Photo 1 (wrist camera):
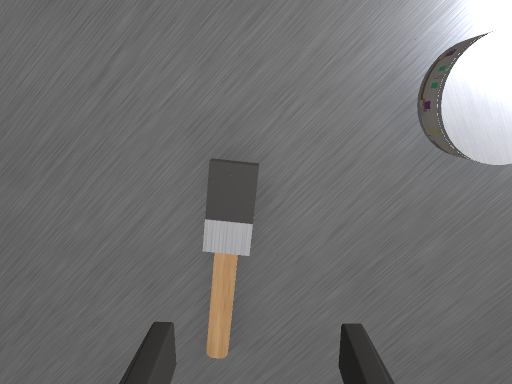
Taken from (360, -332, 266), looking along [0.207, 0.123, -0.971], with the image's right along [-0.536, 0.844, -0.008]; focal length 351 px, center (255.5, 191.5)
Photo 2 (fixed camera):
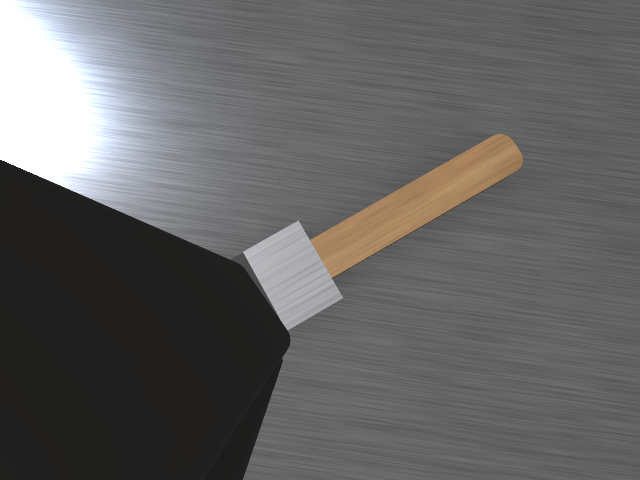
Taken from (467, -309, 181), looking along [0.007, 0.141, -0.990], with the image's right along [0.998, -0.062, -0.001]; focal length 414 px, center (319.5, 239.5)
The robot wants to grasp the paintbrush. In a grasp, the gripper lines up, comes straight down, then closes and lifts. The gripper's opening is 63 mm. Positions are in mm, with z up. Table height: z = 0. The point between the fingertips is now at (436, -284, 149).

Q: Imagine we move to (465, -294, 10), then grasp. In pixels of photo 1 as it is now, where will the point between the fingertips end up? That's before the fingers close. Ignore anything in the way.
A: (227, 247)

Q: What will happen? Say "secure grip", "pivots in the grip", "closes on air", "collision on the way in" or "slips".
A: secure grip
